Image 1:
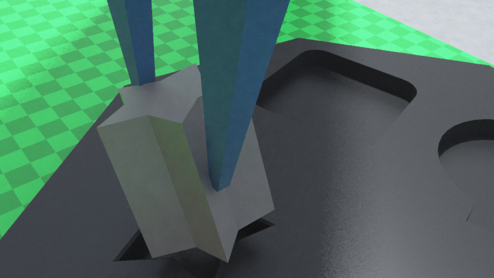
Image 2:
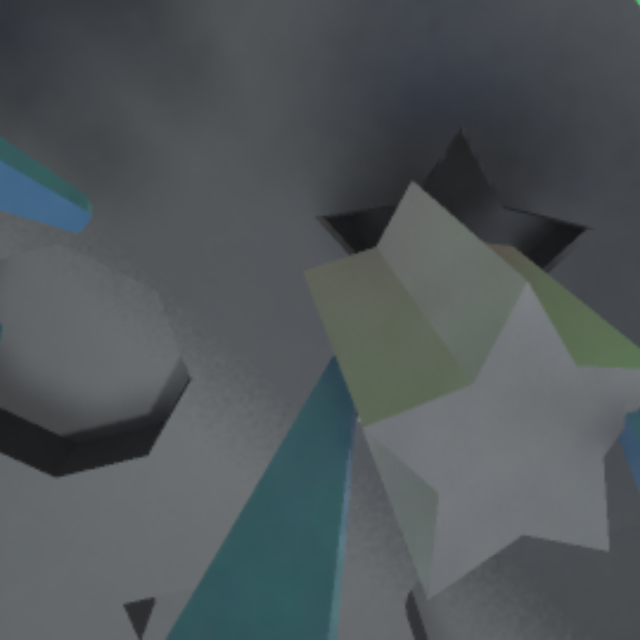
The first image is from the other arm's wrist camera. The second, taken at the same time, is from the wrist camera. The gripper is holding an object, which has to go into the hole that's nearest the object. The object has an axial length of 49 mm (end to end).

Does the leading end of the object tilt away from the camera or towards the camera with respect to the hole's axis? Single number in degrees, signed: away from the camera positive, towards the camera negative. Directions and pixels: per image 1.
-12
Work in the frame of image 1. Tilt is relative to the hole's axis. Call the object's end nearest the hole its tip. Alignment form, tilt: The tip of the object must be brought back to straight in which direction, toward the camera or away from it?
The tip must be brought back 12° away from the camera.
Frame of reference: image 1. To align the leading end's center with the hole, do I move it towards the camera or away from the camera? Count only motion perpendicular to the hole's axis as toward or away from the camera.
away
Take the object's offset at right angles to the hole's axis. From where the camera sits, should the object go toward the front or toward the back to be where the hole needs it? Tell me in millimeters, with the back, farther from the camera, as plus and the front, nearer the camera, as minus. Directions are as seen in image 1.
+6.3 mm
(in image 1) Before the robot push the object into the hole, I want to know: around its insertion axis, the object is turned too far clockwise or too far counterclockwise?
Too far counterclockwise
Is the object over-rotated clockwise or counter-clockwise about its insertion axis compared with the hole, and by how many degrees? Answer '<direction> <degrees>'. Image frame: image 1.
counter-clockwise 2
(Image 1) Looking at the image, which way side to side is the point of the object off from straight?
Right
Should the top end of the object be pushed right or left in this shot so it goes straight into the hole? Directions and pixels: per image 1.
Right.
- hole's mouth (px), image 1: (191, 222)
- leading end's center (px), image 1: (209, 221)
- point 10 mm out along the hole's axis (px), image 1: (190, 203)
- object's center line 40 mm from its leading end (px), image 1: (175, 121)
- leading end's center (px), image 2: (412, 292)
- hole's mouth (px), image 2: (453, 265)
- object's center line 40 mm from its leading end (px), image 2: (495, 406)
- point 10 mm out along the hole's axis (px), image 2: (457, 290)
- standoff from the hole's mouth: 7.1 mm
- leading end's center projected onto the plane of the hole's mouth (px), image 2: (412, 274)
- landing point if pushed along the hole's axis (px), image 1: (210, 234)
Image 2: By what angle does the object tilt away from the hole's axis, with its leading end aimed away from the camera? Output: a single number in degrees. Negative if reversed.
4
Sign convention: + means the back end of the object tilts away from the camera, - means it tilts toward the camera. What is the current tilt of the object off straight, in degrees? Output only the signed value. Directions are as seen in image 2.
-4
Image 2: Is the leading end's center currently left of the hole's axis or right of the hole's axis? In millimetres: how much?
left, 8.8 mm
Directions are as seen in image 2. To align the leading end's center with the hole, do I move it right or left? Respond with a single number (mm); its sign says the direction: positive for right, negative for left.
8.8
